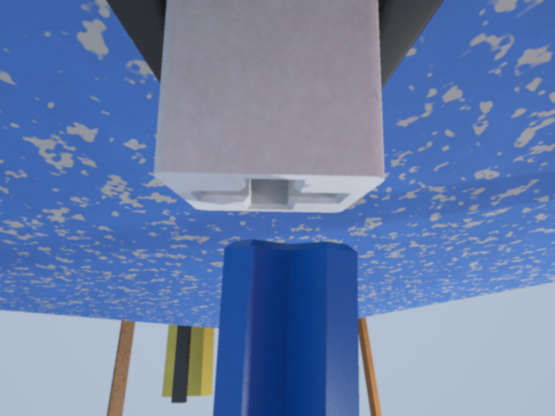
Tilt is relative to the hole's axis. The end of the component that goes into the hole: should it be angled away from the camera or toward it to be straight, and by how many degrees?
Toward the camera, 2.5°
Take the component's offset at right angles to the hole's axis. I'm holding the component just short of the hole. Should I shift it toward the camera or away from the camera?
I should shift it toward the camera.
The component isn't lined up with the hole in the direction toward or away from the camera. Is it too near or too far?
Too far
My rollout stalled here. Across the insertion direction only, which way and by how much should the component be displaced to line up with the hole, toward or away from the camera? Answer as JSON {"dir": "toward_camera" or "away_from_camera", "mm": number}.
{"dir": "toward_camera", "mm": 4.5}
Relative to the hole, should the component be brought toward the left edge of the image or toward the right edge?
It should be brought toward the left edge.
